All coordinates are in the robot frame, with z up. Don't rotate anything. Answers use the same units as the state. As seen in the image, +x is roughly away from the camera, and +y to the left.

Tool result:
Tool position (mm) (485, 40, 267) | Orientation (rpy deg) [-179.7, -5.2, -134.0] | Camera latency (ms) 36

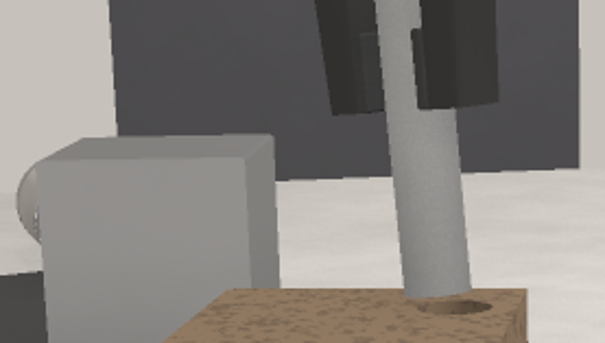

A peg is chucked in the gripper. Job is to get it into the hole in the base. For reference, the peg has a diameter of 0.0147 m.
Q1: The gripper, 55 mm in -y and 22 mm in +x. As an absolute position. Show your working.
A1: Now at (485, 40, 267)
Move by (22, -55, 0)
x: 485 + 22 = 507
y: 40 - 55 = -15
z: 267 + 0 = 267
Final answer: (507, -15, 267)
